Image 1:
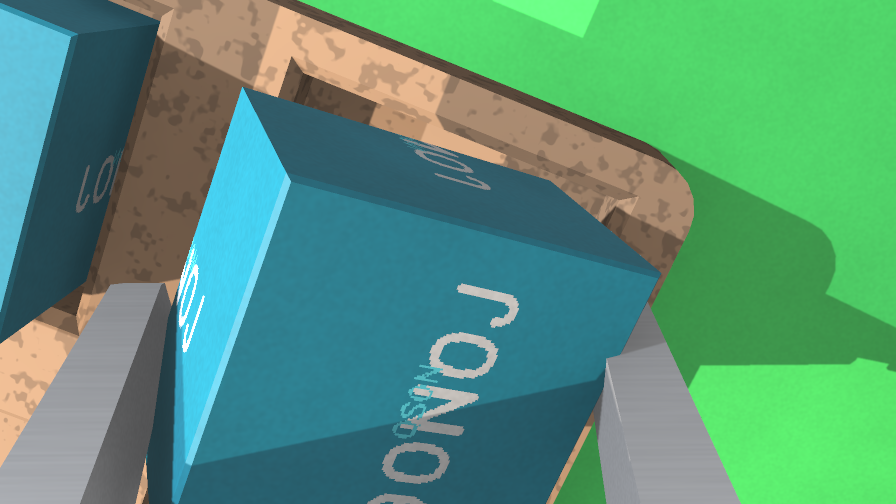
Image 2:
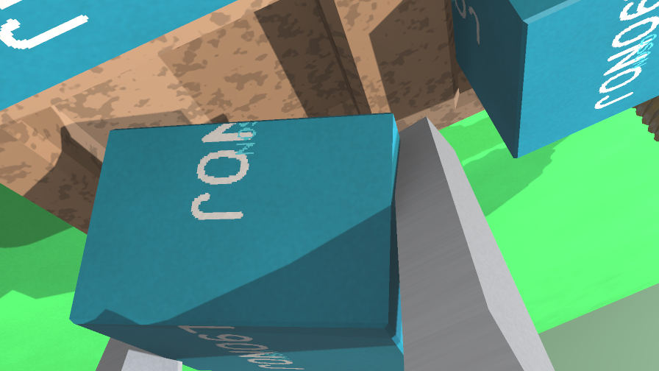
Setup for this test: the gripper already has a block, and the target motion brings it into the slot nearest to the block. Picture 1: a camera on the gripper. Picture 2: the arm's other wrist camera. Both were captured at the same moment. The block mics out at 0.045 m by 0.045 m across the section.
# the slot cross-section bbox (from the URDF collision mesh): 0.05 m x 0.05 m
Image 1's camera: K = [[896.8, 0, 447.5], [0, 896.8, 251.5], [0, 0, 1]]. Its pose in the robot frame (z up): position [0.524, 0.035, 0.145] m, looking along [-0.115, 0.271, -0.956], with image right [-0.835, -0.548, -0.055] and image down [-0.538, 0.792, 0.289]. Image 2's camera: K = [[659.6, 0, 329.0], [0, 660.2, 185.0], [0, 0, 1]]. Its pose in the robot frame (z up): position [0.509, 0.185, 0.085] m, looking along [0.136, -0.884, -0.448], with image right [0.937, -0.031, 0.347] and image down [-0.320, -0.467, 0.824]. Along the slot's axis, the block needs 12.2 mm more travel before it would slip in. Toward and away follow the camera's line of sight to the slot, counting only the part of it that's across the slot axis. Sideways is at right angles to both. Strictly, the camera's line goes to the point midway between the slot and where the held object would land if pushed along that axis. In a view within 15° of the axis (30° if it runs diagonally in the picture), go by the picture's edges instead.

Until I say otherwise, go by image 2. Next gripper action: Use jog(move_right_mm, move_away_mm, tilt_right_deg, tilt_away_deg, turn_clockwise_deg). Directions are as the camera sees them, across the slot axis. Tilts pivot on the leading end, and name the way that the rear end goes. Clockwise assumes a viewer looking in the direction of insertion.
jog(-7.4, -1.3, 24, -3, 0)
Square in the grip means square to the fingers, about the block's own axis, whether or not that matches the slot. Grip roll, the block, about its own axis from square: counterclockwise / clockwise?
clockwise
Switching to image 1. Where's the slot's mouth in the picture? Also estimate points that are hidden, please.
x=401, y=290
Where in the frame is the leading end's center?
x=350, y=285
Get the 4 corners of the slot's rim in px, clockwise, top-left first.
x=300, y=74, x=620, y=203, x=490, y=480, x=200, y=370
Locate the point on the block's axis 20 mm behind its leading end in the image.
x=390, y=360
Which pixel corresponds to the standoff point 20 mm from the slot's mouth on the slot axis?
x=385, y=340
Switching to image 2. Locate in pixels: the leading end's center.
x=286, y=180
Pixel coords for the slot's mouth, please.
x=227, y=137
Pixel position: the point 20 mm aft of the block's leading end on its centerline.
x=276, y=288
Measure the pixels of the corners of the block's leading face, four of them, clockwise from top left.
x=115, y=128, x=390, y=112, x=420, y=219, x=217, y=224
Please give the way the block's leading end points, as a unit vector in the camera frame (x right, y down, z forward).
[0.06, -0.92, 0.40]
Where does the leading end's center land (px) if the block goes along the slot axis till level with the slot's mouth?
x=265, y=127
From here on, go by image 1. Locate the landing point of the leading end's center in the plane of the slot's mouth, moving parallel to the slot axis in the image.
x=363, y=259
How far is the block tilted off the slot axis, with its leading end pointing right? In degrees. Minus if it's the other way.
-24
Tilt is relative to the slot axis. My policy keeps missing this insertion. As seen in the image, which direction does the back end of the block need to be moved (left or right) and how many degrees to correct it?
Left, 24 degrees
